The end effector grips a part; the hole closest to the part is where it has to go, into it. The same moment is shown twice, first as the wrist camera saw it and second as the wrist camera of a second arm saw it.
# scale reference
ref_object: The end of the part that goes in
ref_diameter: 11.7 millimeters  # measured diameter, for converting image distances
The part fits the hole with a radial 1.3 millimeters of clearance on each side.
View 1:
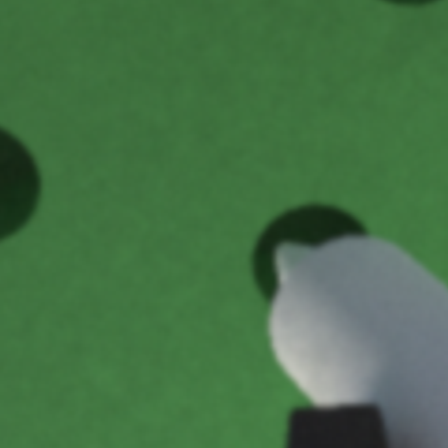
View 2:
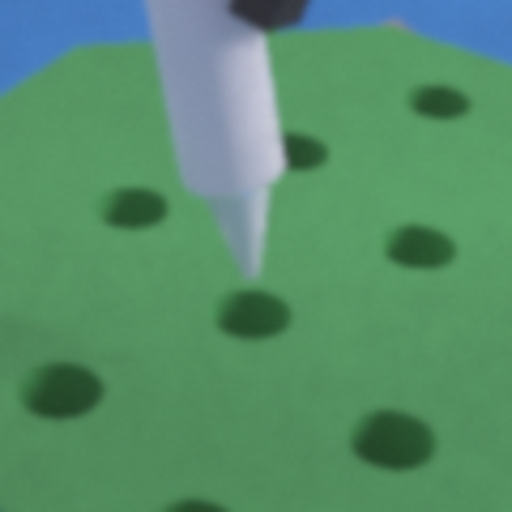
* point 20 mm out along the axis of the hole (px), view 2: x=257, y=219

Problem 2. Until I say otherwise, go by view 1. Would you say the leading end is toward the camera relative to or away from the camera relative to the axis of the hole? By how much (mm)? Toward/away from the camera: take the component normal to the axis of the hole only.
8.1 mm toward

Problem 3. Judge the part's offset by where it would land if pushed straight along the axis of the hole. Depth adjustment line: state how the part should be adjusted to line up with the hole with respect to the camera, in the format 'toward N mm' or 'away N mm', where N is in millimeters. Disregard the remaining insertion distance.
away 8.1 mm
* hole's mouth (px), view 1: x=314, y=262
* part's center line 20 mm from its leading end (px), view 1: x=353, y=319

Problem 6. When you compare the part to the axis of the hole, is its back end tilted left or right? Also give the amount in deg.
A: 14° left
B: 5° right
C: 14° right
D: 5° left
C

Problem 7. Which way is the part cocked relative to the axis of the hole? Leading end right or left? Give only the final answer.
left
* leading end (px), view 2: x=251, y=275

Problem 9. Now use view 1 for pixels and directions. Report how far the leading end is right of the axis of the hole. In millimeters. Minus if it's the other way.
-2.8
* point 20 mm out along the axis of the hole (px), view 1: x=335, y=334
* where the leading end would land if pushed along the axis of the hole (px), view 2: x=246, y=344
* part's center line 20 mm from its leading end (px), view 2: x=231, y=167
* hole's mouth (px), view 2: x=250, y=313
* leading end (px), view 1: x=285, y=253
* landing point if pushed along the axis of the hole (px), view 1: x=273, y=205

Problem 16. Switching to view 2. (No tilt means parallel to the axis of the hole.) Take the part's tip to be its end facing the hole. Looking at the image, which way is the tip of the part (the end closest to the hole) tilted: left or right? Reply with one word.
right

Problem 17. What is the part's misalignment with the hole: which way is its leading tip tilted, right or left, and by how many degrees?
Right, 12 degrees
